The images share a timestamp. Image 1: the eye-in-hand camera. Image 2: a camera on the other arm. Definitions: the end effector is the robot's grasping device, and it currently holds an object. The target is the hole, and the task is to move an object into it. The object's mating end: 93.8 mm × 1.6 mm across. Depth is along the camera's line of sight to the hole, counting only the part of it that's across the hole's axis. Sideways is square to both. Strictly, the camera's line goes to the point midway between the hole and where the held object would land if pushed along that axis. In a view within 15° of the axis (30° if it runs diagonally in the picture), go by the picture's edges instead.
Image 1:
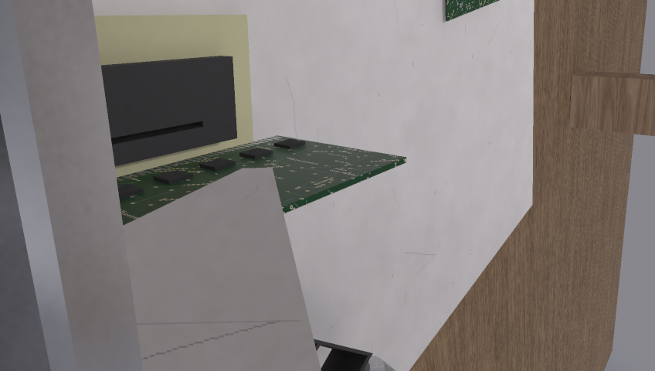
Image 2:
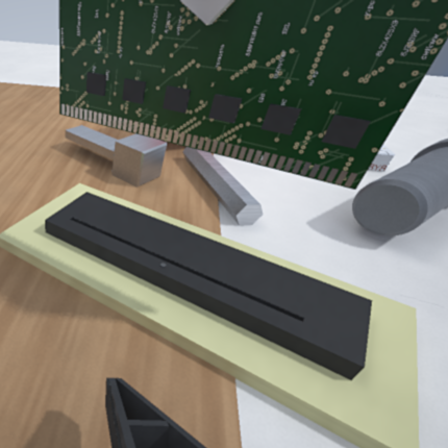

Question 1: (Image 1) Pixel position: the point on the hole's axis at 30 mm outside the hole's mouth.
(140, 160)
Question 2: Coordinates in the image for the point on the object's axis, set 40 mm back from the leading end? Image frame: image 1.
(261, 199)
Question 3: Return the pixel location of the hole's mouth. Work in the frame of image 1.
(85, 146)
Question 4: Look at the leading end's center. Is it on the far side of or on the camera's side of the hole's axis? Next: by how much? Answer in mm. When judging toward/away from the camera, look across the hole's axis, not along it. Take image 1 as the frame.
Camera's side, 5.7 mm
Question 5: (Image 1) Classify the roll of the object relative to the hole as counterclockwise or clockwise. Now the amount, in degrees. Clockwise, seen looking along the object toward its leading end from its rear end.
Counterclockwise, 1 deg
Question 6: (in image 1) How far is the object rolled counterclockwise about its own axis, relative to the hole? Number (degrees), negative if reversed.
1
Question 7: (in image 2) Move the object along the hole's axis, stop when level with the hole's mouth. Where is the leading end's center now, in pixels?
(154, 253)
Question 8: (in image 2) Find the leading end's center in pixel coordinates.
(178, 144)
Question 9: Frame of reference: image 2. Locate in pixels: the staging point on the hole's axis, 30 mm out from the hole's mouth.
(185, 191)
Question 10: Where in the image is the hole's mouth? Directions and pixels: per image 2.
(167, 260)
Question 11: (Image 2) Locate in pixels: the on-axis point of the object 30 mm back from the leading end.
(203, 31)
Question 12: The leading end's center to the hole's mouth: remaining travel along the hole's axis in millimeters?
44.6 mm
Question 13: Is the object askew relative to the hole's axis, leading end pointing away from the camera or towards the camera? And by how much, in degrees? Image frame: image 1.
0 deg
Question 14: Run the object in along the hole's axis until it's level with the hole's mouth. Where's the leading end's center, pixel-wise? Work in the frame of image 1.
(67, 147)
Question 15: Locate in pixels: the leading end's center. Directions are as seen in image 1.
(152, 170)
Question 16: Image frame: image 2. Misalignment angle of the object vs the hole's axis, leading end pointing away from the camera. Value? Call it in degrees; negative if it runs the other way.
0
